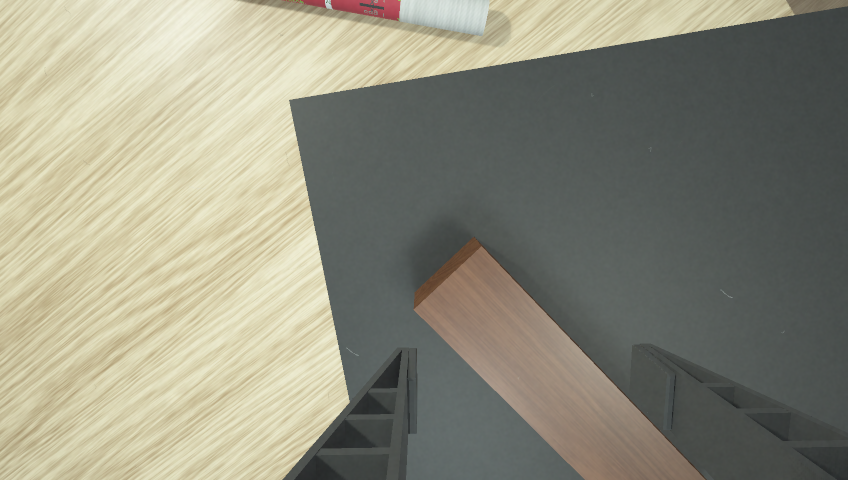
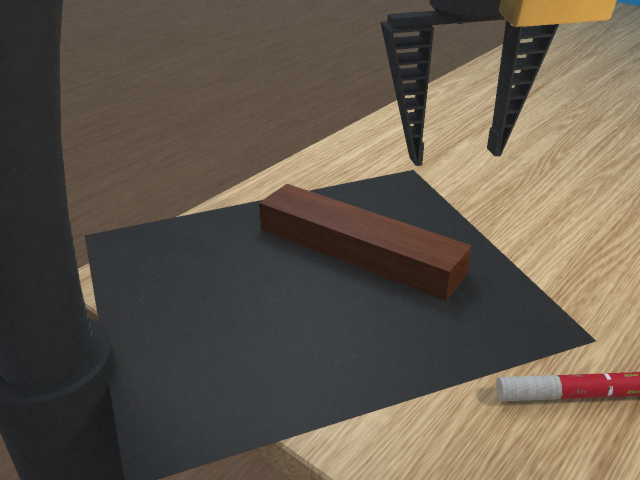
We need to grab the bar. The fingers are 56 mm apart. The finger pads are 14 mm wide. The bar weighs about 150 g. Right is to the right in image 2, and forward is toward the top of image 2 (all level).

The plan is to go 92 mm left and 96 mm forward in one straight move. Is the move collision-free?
Yes
